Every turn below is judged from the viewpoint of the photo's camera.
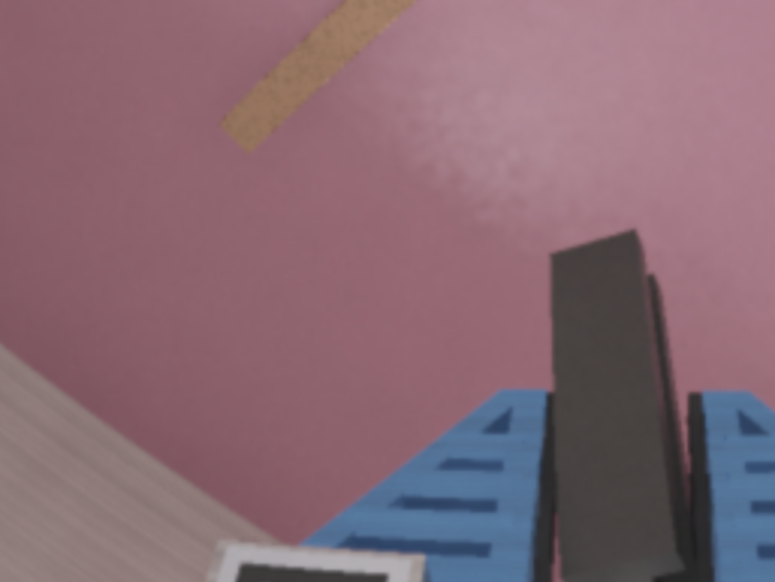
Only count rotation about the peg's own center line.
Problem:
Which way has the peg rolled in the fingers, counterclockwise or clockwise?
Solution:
Counterclockwise
